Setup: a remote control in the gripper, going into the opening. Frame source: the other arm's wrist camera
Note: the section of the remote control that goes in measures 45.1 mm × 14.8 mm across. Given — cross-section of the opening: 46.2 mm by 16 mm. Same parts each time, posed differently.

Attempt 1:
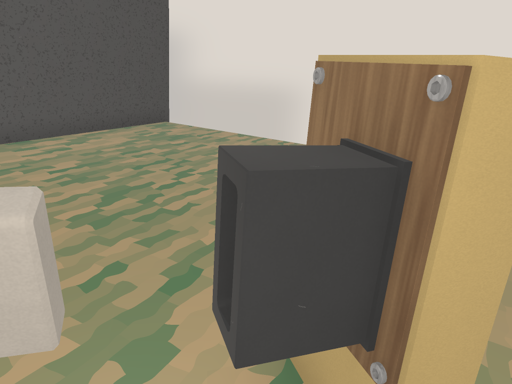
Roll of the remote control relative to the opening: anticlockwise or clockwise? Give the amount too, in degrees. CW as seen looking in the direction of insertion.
Clockwise, 14°

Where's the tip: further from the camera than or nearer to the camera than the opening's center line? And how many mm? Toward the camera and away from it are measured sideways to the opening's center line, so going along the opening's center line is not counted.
0 mm

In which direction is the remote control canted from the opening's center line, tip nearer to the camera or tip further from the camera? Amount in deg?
Nearer, 2°

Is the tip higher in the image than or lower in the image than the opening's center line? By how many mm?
0 mm

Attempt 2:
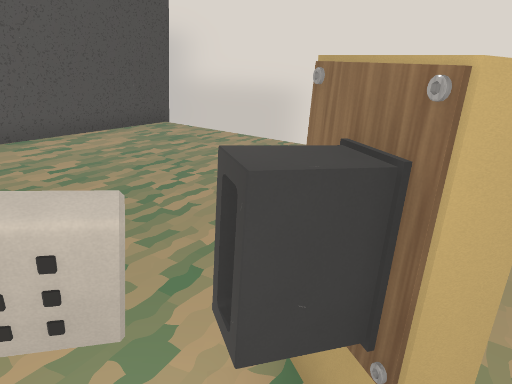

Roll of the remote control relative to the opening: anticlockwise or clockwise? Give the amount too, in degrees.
Clockwise, 15°

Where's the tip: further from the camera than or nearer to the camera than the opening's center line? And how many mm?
Further, 2 mm

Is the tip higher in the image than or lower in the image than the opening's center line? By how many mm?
Lower, 2 mm

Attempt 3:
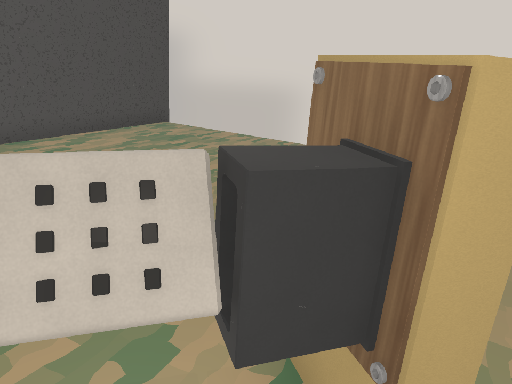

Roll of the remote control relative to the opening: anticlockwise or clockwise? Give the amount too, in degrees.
Anticlockwise, 29°

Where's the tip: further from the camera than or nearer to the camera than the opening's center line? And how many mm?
Nearer, 4 mm

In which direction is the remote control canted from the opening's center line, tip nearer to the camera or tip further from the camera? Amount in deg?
Nearer, 4°

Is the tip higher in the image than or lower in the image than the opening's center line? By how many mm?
Higher, 7 mm
